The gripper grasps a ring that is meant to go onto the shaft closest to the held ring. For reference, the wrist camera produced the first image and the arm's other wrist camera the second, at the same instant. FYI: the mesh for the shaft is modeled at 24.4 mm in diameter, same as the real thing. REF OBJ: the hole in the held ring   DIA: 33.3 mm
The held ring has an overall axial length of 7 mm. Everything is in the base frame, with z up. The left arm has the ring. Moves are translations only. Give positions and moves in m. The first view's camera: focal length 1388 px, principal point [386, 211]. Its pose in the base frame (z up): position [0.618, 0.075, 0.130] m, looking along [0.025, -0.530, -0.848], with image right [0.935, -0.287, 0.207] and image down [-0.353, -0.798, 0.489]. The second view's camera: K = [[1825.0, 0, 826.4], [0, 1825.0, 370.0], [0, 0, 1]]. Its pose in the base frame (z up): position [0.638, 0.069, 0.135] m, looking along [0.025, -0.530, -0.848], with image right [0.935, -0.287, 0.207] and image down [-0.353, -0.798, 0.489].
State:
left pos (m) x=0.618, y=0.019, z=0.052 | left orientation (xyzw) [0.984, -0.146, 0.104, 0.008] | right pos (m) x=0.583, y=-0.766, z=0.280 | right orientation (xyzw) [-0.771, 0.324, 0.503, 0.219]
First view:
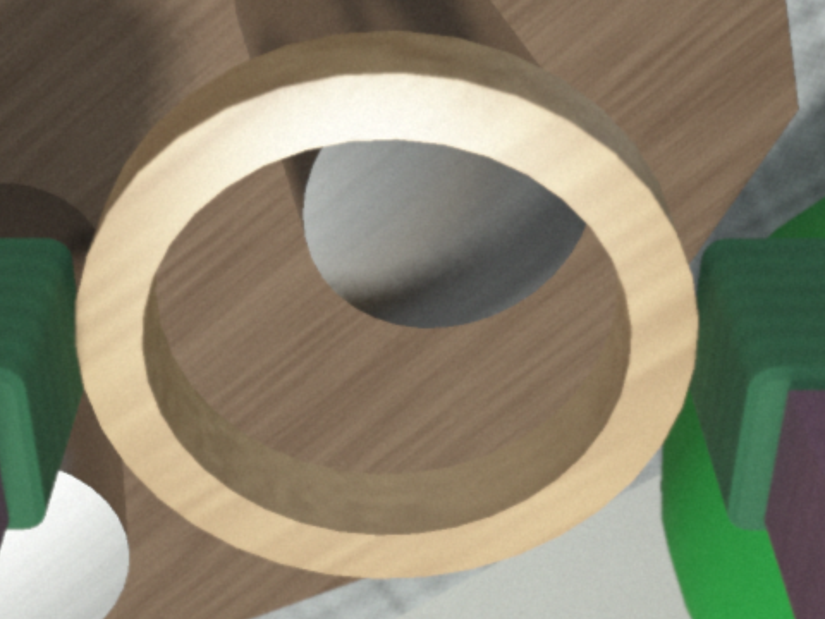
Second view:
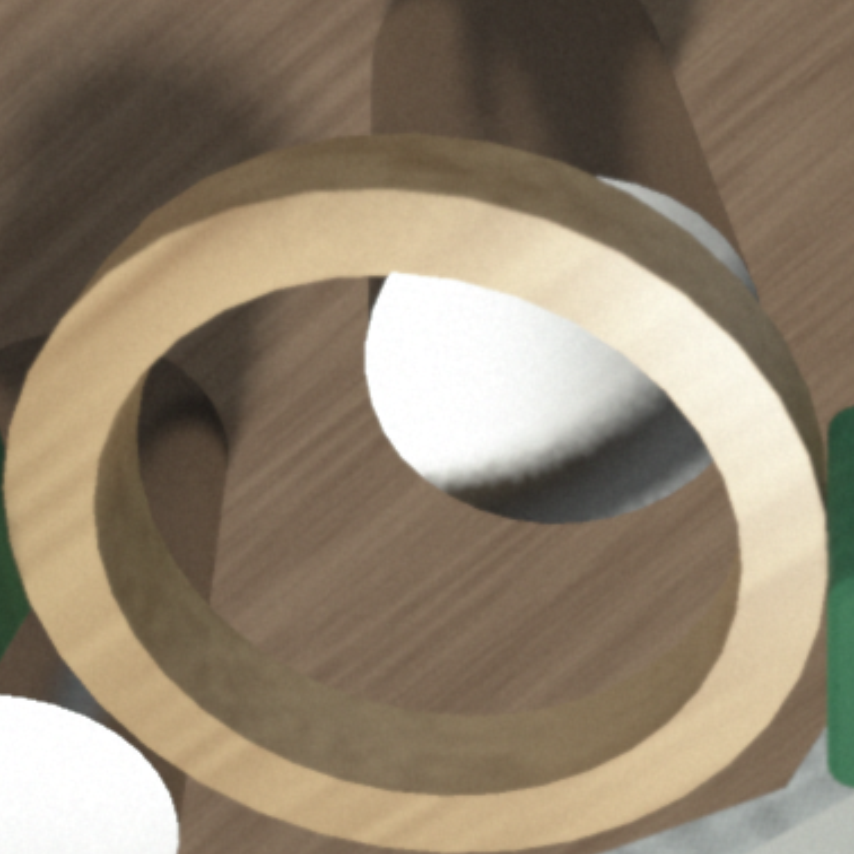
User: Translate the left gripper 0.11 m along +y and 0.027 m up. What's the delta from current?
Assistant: x=0.000, y=0.110, z=0.027
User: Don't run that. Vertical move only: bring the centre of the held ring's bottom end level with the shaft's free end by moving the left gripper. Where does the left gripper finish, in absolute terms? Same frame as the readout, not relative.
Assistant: x=0.618, y=0.019, z=0.040
